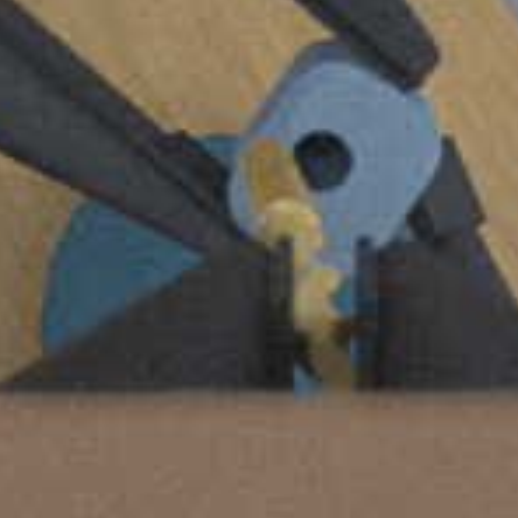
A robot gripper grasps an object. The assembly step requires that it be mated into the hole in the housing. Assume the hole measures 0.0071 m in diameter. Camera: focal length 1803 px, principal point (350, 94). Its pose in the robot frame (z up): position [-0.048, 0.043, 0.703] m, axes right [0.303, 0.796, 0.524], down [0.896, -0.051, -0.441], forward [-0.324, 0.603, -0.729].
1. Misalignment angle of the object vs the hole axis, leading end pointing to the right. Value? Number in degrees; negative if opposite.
-5
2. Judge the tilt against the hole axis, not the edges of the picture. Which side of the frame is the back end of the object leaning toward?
Right
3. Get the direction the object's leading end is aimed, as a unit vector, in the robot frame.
[-0.50, 0.51, -0.70]
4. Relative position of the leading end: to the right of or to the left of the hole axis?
left
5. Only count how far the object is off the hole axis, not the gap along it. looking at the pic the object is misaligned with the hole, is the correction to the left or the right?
to the right
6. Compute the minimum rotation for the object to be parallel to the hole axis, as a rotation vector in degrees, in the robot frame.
[4, 1, -2]
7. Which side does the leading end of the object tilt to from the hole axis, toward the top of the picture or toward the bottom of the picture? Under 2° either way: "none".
none
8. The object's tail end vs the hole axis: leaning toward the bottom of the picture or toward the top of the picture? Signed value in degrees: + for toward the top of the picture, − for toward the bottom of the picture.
1
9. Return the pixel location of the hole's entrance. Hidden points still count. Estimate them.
(320, 161)
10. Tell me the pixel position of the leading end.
(266, 159)
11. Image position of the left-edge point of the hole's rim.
(289, 161)
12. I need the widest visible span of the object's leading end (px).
40 px
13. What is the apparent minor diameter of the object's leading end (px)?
39 px
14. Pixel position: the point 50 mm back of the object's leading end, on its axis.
(305, 276)
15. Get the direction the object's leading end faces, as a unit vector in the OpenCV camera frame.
[-0.11, -0.16, 0.98]
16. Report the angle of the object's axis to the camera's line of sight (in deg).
12°
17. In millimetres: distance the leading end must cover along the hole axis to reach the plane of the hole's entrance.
Hard to tell from nearly end-on: about 0 to 11 mm. A look from the side would help.
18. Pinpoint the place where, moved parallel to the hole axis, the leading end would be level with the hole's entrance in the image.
(266, 157)
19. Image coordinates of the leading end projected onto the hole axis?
(320, 163)
